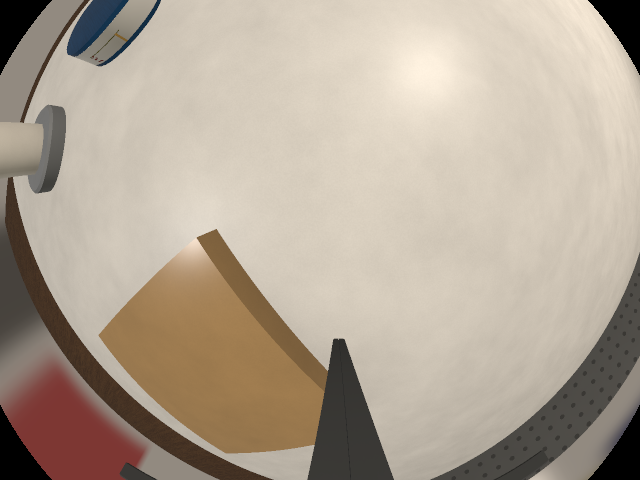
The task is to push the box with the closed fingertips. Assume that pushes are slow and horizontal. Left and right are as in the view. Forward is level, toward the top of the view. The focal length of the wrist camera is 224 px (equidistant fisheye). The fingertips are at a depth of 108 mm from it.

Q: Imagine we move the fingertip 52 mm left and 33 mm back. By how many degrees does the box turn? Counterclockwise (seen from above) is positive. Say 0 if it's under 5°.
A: 0

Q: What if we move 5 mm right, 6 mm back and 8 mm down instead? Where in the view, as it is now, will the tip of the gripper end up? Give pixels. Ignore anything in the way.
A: (345, 340)

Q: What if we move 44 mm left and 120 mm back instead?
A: (279, 438)
